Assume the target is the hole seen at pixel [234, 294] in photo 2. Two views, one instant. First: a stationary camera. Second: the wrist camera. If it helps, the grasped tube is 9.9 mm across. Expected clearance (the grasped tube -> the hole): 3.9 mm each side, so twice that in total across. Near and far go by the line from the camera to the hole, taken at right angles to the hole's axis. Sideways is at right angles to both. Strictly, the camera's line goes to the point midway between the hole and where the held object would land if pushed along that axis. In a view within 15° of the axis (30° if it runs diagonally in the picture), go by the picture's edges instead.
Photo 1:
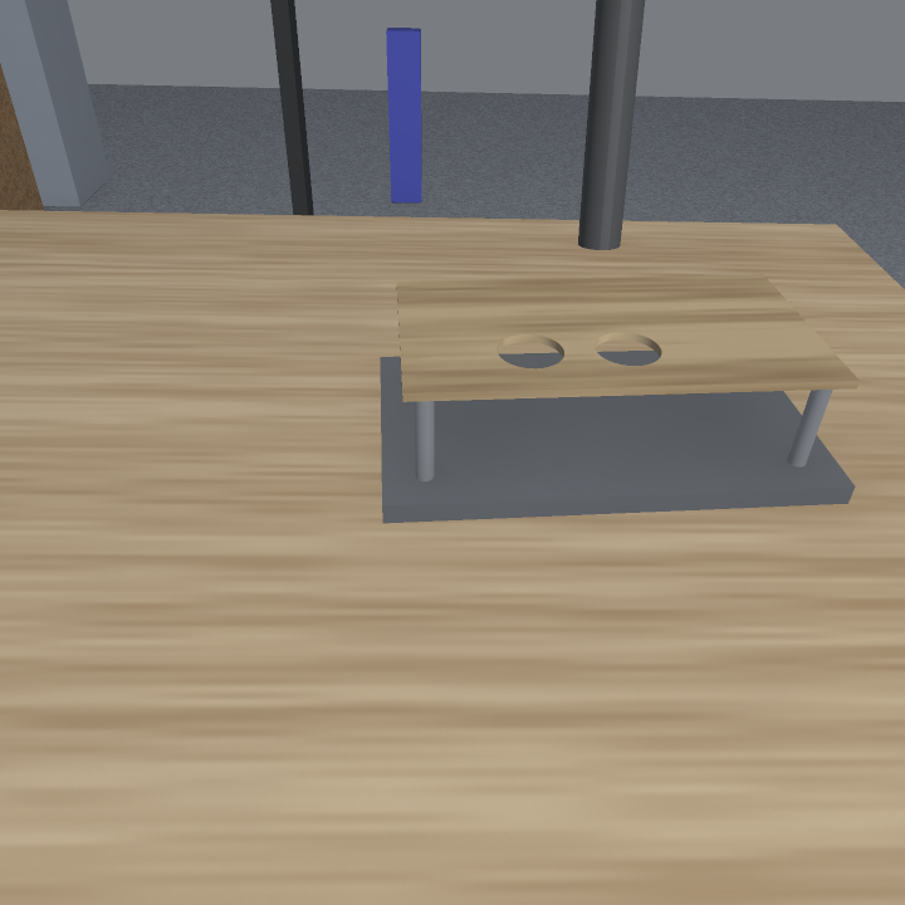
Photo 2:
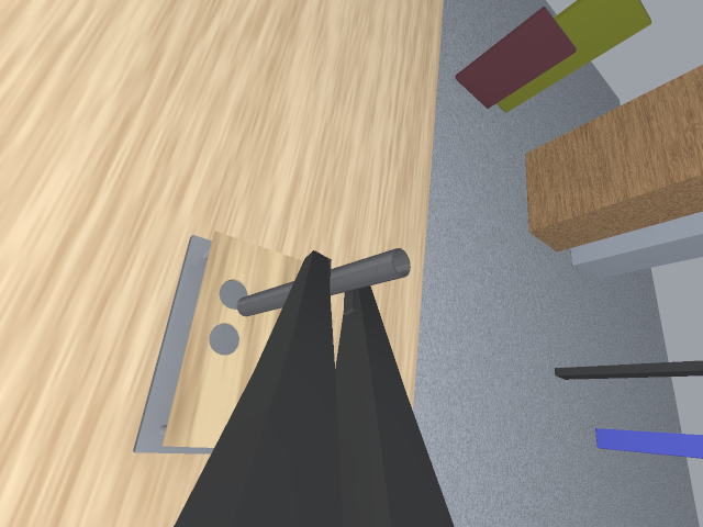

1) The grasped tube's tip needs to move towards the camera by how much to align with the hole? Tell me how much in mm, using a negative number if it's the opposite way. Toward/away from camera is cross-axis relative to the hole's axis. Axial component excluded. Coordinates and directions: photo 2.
-10.9
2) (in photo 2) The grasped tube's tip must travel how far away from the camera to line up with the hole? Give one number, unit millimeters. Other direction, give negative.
+10.9
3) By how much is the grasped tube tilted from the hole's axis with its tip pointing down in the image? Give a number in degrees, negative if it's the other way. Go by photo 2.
-5
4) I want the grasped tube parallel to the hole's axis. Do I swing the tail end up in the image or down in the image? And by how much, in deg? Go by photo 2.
5° up
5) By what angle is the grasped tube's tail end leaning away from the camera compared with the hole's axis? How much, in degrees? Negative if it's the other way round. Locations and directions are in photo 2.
+6
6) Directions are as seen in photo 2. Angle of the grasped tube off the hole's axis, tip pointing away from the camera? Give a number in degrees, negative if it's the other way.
-6
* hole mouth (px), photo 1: (530,350)
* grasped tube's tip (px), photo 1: (598,244)
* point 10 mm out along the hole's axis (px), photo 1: (533,316)
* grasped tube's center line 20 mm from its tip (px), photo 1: (606,155)
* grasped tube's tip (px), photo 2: (245,306)
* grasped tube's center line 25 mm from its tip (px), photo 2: (274,298)
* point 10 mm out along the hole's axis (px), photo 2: (241,290)
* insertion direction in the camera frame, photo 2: [-0.61, 0.24, 0.75]
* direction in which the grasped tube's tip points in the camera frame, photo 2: [-0.71, 0.21, 0.67]
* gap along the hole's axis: 30.3 mm
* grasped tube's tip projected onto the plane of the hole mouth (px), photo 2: (224,315)
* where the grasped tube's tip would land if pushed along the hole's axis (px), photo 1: (583,355)
